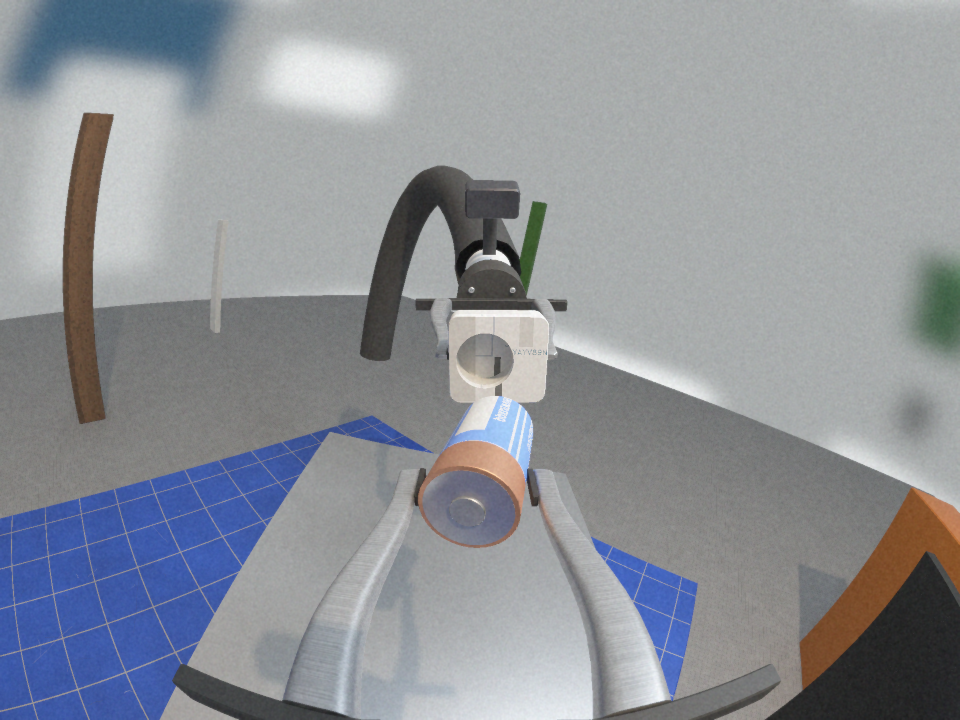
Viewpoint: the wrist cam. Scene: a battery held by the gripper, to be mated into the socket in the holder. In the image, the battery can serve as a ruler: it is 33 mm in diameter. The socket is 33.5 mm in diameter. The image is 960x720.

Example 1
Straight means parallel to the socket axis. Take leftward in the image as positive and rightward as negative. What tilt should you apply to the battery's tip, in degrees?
11°
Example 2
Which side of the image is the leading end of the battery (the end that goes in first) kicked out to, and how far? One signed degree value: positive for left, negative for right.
-11°
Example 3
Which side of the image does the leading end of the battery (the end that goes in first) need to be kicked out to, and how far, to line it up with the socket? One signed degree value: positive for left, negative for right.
11°
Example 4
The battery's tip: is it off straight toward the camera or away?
Away, by 5°.
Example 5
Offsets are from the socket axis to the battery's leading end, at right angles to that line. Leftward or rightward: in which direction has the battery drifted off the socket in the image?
Rightward
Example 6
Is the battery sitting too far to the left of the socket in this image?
No
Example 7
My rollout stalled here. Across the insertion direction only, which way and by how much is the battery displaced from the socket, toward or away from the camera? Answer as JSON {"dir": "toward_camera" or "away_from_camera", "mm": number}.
{"dir": "away_from_camera", "mm": 14.4}
